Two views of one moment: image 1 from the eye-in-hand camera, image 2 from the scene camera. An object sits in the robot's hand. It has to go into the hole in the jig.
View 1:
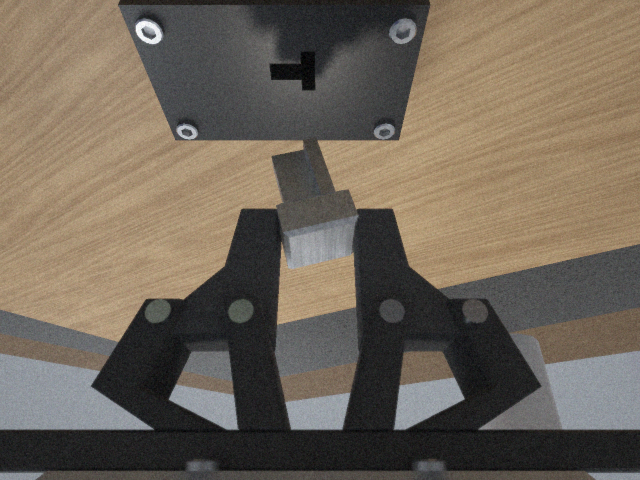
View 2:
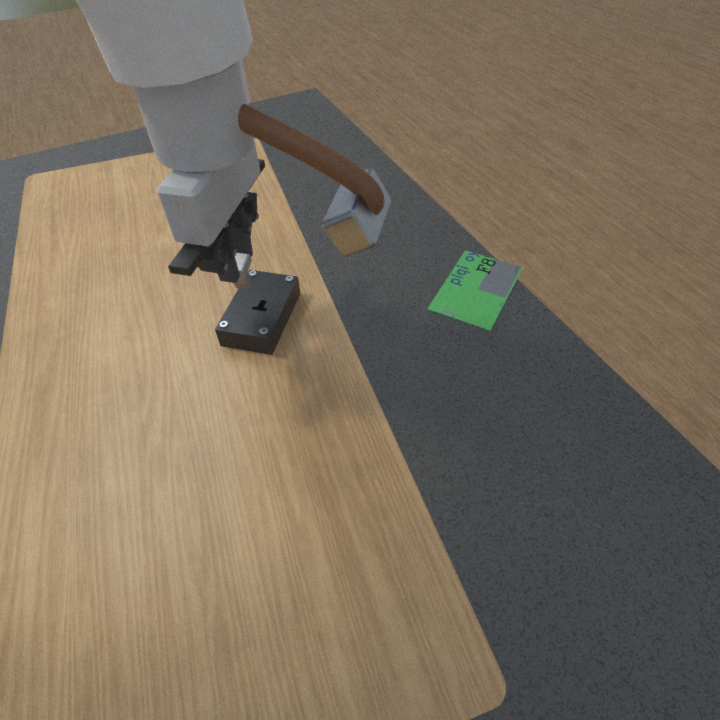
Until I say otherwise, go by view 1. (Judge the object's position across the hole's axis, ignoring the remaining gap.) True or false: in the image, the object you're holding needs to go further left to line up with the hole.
True
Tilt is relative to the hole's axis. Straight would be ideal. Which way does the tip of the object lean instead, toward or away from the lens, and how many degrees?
Away from the lens, 2°
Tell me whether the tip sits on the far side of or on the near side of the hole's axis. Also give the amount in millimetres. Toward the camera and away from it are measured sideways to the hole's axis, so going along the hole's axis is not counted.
far side, 8.4 mm
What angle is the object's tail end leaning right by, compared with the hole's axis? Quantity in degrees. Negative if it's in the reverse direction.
15
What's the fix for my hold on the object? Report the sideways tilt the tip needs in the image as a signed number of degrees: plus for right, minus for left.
15°
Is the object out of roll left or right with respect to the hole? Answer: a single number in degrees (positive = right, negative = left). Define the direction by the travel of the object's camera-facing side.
0
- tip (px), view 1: (294, 156)
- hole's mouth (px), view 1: (292, 71)
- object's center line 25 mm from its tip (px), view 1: (319, 237)
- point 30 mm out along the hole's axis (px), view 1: (288, 157)
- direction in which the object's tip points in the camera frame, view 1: [-0.26, -0.83, 0.49]
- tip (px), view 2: (245, 282)
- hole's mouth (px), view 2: (261, 305)
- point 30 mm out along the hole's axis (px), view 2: (254, 276)
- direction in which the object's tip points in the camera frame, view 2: [0.08, 0.43, 0.90]
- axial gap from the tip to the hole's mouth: 22.2 mm
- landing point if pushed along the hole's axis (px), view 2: (251, 304)
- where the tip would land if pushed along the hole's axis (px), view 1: (296, 97)
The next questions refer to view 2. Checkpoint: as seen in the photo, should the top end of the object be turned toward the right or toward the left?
right
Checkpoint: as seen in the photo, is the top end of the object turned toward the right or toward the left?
left
